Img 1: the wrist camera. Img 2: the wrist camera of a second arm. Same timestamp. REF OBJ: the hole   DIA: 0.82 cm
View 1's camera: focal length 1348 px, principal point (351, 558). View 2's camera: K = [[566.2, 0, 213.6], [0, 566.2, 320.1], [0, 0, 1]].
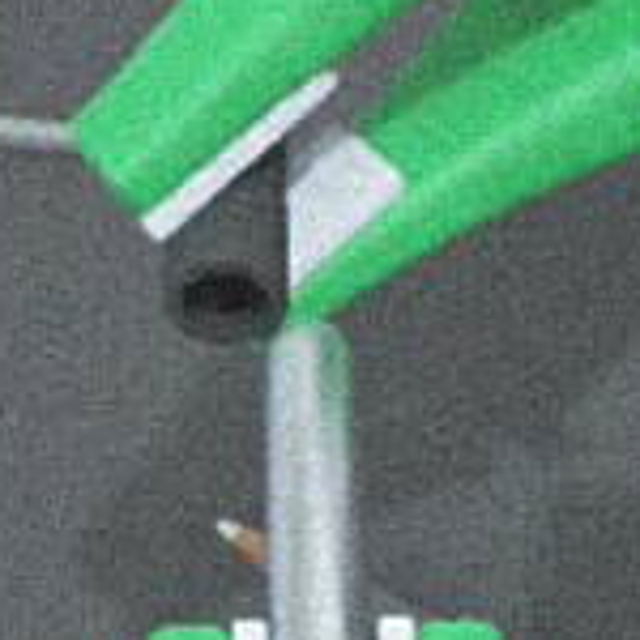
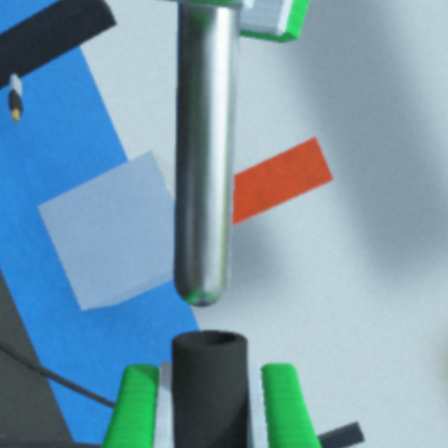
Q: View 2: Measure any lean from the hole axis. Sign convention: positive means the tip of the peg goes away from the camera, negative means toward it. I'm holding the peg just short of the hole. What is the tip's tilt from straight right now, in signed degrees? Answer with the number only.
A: 2

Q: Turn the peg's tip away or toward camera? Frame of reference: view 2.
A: toward

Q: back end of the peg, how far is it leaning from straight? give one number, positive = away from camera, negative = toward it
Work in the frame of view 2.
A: -2°

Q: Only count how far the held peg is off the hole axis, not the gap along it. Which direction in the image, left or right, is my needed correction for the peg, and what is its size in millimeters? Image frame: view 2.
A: Right, 1 mm

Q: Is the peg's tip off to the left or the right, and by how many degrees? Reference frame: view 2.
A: The left, 2°

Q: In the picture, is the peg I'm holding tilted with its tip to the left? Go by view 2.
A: Yes

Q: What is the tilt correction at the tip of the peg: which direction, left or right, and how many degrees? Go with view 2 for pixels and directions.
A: Right, 2°

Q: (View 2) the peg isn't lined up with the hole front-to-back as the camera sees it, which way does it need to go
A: back, away from the camera

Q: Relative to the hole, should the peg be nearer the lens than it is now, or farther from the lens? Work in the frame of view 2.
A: Farther

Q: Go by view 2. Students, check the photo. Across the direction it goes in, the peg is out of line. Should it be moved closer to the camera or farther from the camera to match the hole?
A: Farther
